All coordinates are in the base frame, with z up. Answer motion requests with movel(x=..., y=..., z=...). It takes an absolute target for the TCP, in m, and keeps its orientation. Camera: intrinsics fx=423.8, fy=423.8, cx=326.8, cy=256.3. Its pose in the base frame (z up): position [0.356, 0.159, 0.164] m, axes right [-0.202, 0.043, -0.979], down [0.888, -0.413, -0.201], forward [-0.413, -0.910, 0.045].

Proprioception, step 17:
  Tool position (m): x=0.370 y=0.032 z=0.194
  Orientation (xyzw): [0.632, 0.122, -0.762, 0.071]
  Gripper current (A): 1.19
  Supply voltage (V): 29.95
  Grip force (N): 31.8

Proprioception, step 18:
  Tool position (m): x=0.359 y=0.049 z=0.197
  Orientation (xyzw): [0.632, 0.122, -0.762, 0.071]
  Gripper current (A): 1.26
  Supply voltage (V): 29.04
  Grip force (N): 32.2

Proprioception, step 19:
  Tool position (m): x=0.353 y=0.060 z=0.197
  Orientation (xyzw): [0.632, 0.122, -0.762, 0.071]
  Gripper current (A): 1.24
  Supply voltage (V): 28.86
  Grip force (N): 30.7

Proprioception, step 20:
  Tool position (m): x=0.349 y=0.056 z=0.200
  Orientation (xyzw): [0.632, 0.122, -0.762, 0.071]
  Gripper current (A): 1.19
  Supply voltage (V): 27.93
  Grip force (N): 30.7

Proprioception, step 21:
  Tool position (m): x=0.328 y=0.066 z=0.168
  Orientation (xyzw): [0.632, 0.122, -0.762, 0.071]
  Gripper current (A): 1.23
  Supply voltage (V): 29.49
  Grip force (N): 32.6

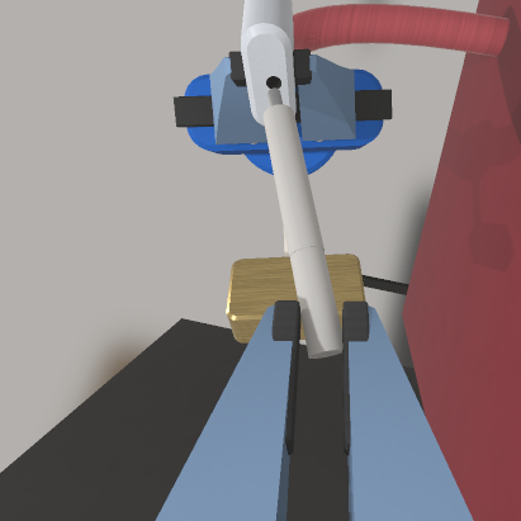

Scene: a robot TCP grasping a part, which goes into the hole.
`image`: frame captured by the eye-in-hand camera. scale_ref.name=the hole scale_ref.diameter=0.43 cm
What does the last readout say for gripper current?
1.23 A
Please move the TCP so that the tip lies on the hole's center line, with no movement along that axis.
movel(x=0.328, y=0.065, z=0.168)
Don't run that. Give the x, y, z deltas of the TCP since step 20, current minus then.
x=-0.021 y=0.010 z=-0.032
